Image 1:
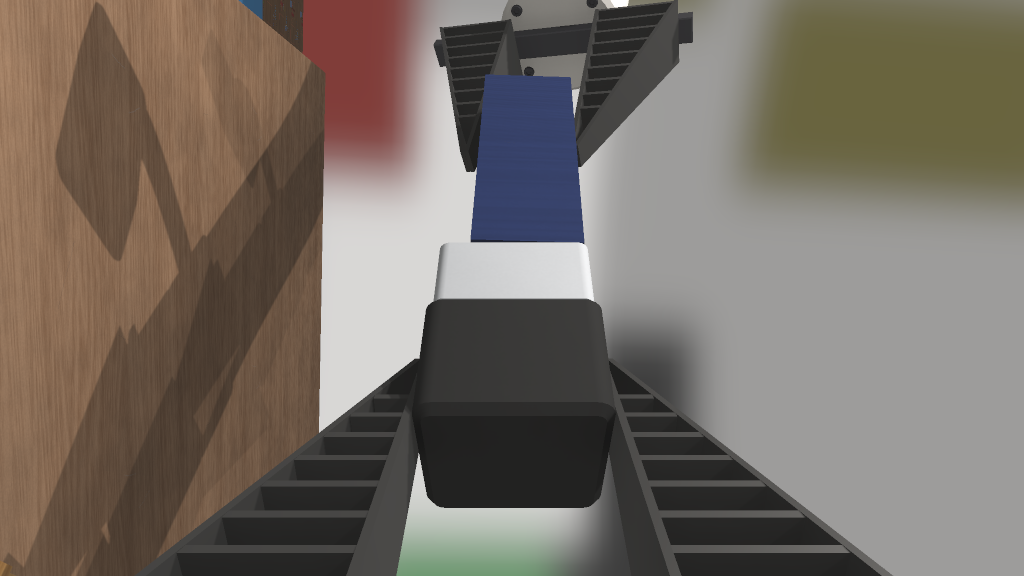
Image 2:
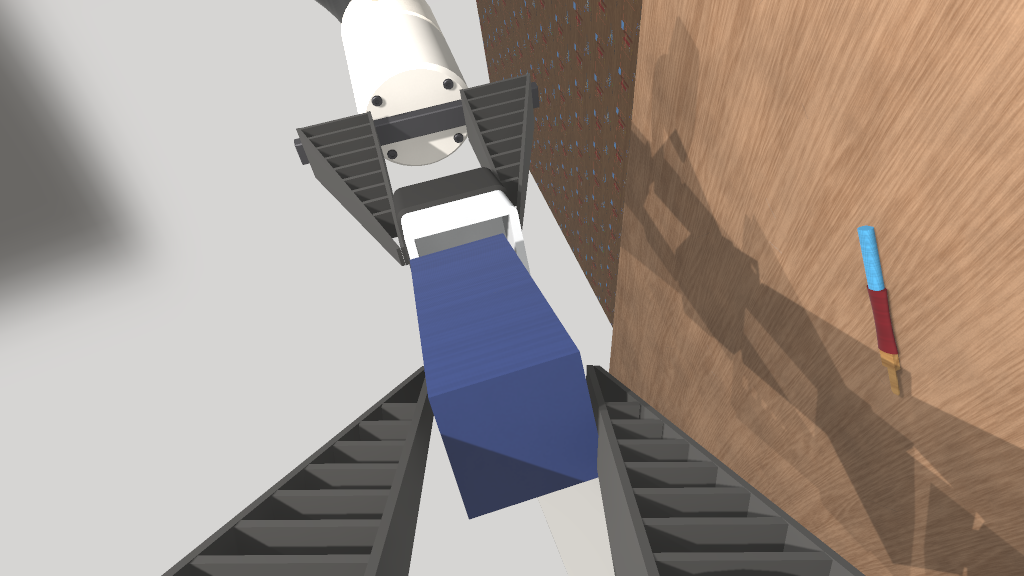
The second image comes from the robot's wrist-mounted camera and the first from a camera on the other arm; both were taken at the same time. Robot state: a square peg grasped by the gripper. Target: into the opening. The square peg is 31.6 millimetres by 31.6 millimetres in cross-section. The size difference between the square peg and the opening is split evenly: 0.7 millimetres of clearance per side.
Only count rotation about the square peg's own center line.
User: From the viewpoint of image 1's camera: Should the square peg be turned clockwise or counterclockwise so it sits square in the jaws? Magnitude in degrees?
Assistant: counterclockwise, 13.3°

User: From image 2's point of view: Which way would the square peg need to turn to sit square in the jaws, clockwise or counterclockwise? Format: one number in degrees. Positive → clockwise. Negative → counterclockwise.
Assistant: 13.3
